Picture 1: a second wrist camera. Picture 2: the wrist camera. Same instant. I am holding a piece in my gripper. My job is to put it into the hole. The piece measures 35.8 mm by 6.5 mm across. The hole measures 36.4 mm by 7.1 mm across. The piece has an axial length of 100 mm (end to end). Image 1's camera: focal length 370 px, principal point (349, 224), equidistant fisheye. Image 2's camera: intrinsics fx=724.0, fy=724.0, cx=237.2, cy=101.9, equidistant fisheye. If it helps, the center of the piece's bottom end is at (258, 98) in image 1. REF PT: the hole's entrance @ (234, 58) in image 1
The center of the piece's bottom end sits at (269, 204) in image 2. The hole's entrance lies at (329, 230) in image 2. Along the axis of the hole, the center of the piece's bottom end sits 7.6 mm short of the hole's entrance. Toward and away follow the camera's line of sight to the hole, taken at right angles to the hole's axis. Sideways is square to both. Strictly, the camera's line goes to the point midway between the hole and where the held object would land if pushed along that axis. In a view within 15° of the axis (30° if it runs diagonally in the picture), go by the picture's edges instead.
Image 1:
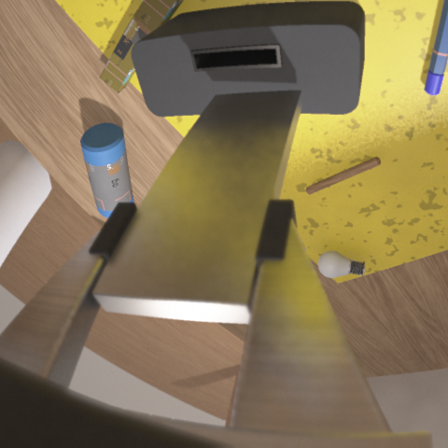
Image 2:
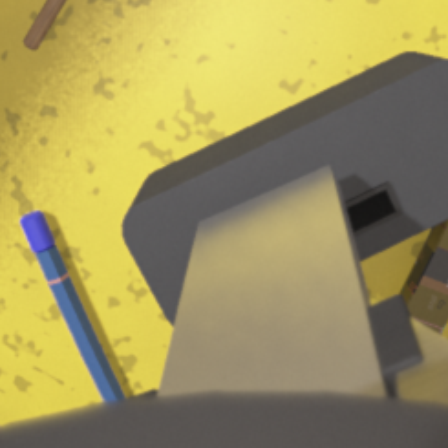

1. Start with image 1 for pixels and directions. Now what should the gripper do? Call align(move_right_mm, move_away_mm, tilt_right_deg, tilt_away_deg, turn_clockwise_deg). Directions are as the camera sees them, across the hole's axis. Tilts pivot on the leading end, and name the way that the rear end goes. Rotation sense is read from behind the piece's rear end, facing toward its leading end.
align(-18.1, -4.5, -1, 7, 0)
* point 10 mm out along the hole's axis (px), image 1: (225, 68)
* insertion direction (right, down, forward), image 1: [0.09, -0.73, 0.68]
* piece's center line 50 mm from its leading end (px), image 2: (268, 302)
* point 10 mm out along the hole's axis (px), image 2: (334, 242)
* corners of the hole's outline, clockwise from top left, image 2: (260, 248), (386, 188), (396, 212), (272, 270)
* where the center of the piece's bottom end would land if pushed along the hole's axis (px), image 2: (267, 196)
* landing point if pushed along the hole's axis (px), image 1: (263, 90)

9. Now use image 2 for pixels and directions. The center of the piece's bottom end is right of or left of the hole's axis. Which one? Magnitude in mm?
left, 12.8 mm

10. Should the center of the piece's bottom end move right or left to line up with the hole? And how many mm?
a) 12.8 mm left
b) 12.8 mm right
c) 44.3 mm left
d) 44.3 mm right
b
